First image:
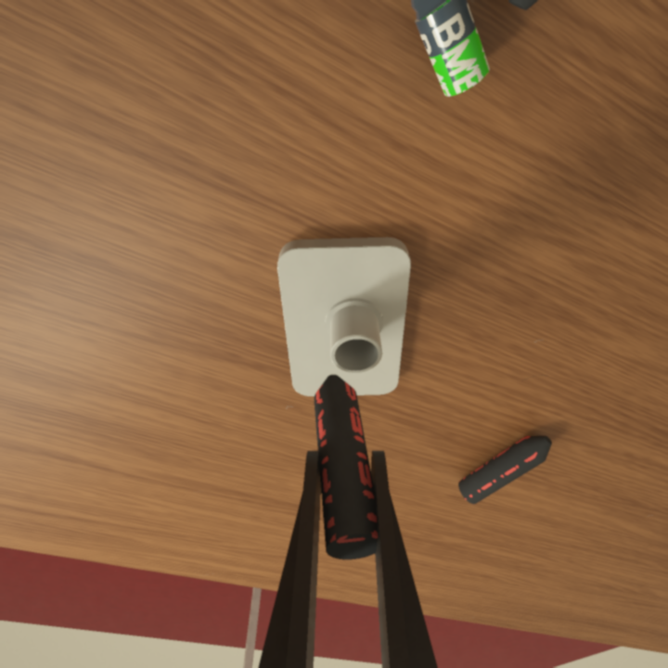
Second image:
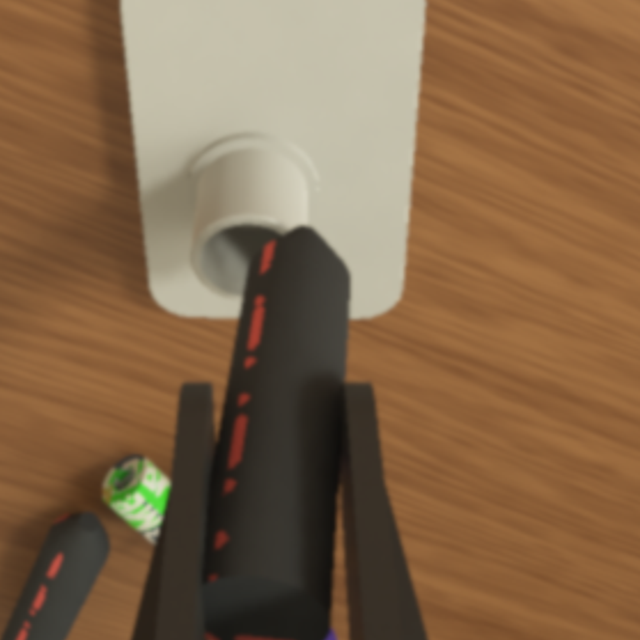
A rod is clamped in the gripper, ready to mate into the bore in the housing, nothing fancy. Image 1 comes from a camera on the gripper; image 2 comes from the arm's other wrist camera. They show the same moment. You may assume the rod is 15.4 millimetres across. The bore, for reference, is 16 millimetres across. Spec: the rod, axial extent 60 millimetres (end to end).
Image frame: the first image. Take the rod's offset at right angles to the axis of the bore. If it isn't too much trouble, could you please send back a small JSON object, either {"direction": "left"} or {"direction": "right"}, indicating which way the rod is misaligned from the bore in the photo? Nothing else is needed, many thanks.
{"direction": "left"}

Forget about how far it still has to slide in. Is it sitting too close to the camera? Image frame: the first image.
No

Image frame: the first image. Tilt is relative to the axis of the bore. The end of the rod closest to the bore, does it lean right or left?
It leans left.

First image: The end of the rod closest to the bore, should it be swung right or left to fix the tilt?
It should be swung right.
